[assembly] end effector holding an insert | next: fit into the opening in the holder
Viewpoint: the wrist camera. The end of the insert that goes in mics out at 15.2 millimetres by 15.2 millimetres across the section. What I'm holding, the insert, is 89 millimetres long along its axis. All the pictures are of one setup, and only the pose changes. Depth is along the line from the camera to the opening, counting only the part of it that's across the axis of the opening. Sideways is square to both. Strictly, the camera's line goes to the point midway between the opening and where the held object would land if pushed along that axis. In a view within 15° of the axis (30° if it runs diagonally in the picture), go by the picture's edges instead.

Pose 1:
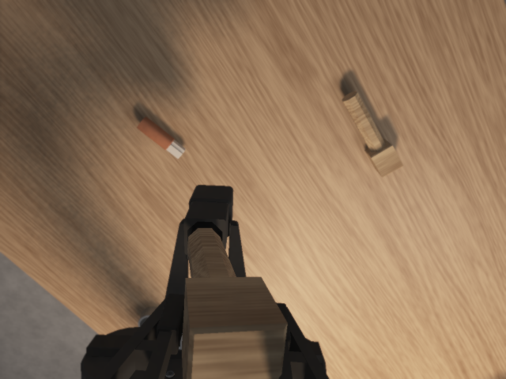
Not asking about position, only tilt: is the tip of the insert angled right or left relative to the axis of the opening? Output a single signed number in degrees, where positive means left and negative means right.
10
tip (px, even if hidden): (203, 242)
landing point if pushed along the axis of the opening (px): (204, 238)

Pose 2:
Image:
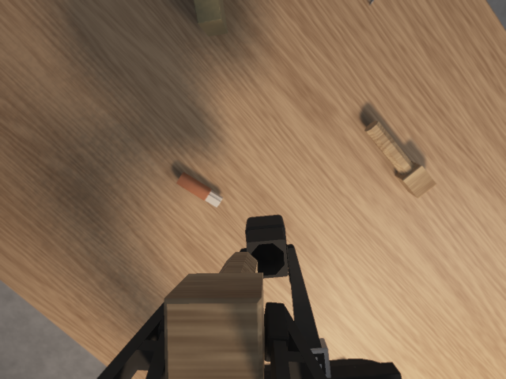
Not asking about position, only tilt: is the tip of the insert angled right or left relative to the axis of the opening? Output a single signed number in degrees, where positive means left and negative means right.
-2
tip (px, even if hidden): (242, 267)
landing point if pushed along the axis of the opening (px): (242, 259)

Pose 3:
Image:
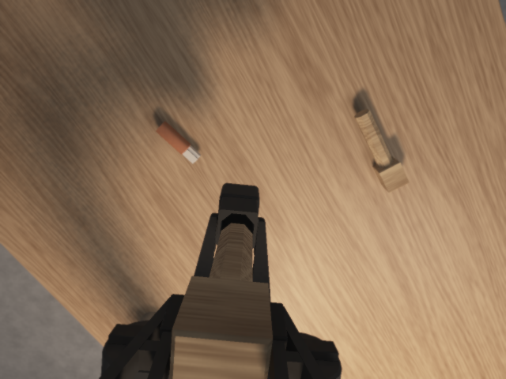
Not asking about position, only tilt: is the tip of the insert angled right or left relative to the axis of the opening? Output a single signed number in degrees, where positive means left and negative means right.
-1
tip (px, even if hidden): (236, 238)
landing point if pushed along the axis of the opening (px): (237, 228)

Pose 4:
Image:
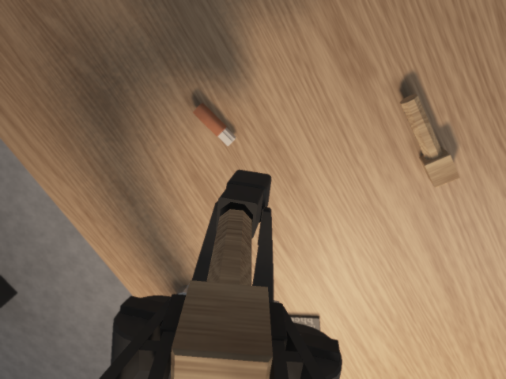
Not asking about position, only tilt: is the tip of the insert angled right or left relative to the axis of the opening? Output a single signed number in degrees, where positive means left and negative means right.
10
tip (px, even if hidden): (235, 223)
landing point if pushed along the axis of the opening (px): (240, 213)

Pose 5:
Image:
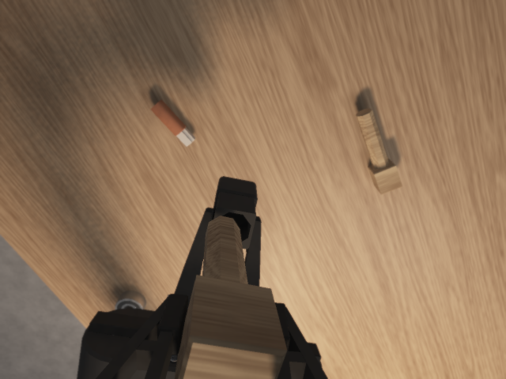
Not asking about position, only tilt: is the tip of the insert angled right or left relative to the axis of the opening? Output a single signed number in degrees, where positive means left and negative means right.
4
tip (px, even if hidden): (222, 230)
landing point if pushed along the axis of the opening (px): (223, 225)

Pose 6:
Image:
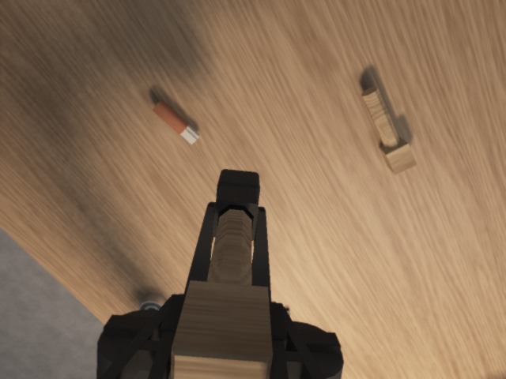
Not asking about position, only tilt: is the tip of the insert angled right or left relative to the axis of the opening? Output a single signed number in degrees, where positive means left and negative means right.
0
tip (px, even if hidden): (235, 223)
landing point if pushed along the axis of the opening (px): (235, 221)

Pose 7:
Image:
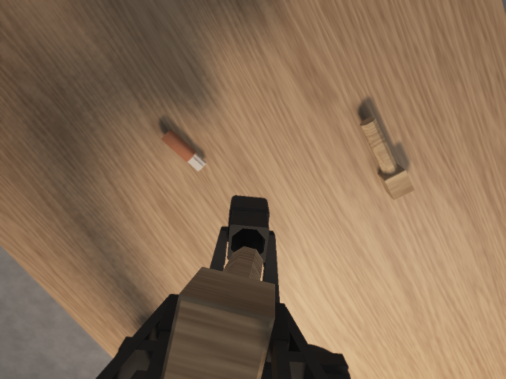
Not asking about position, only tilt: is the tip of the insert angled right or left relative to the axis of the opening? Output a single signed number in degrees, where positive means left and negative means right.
-4
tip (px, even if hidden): (246, 262)
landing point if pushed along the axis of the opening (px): (246, 252)

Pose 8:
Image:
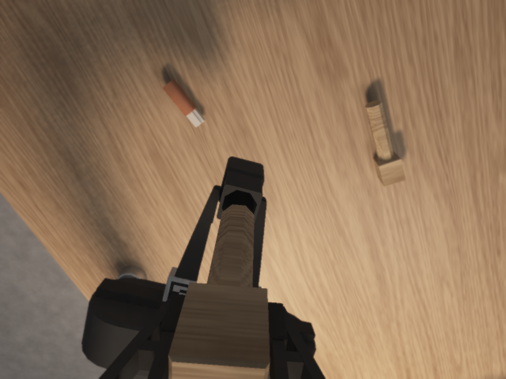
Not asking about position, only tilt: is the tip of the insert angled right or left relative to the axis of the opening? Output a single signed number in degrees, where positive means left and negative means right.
0
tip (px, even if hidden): (237, 218)
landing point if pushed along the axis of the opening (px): (239, 204)
